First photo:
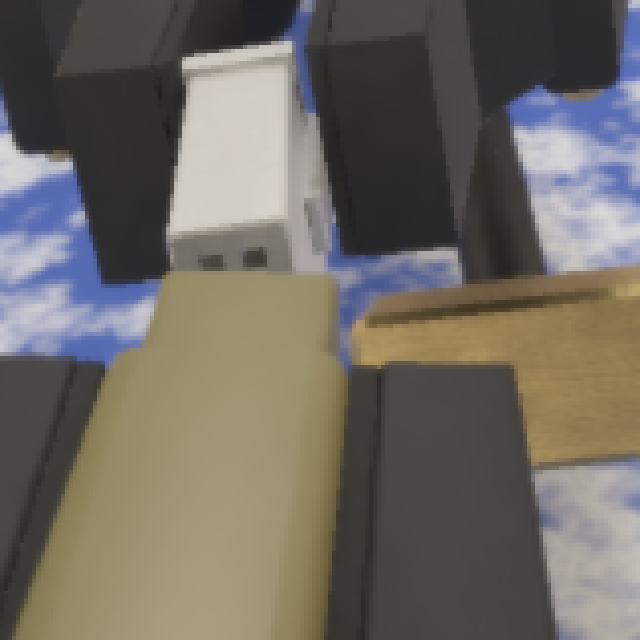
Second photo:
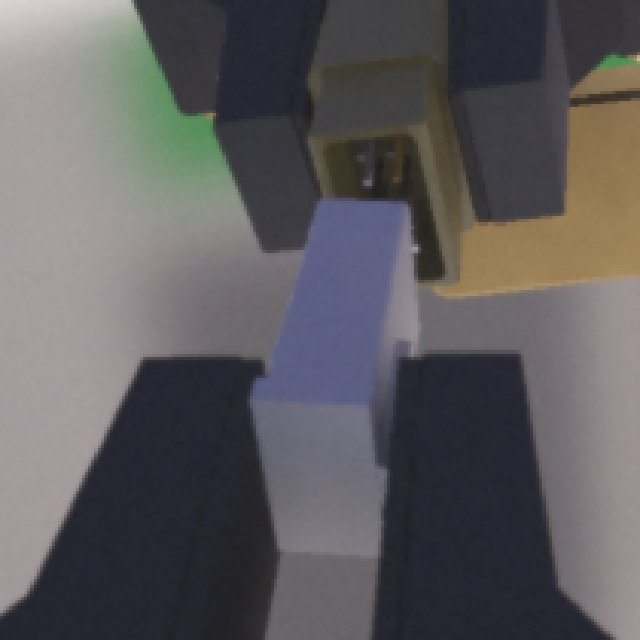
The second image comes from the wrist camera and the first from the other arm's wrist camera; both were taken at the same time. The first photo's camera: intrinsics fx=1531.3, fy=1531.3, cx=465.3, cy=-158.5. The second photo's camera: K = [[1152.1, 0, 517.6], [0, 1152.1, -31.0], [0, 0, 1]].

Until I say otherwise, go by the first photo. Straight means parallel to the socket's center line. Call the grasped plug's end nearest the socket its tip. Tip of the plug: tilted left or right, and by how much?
Right by 6°
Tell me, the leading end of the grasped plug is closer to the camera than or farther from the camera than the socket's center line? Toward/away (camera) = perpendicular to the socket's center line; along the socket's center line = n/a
closer
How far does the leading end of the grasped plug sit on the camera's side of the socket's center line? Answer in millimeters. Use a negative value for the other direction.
1.0
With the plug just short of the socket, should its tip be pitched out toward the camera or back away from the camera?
Out toward the camera
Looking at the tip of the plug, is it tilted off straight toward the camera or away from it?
Away
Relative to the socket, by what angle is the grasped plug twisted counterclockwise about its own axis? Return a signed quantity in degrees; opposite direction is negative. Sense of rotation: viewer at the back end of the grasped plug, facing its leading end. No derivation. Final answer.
-8
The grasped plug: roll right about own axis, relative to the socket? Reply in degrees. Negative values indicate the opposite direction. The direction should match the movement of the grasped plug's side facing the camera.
-8
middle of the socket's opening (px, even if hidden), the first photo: [256, 401]
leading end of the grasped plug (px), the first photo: [249, 328]
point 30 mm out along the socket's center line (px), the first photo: [302, 168]
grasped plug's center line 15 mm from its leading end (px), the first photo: [256, 200]
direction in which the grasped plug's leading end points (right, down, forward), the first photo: [0.09, 0.40, -0.91]
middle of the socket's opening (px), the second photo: [386, 214]
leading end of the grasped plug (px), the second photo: [370, 268]
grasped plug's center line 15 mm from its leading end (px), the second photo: [339, 402]
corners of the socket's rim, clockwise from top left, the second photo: [320, 144], [414, 132], [448, 279], [361, 290]
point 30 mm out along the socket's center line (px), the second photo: [353, 468]
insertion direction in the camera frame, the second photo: [-0.02, -0.46, 0.89]
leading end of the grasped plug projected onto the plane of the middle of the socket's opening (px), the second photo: [376, 226]
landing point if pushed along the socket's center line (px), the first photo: [236, 385]
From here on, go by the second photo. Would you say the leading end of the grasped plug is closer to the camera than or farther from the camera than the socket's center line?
farther
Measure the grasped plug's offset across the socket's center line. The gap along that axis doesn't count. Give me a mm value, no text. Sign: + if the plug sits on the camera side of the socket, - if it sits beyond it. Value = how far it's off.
-1.6
